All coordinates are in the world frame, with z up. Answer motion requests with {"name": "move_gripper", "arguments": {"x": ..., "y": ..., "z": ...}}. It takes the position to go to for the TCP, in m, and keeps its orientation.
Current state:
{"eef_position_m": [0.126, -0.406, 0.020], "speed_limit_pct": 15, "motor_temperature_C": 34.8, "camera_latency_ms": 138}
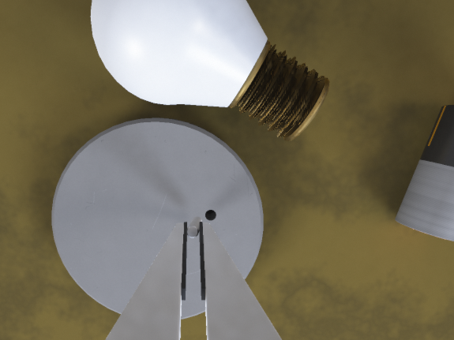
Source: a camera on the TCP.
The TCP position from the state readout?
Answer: [0.126, -0.406, 0.020]
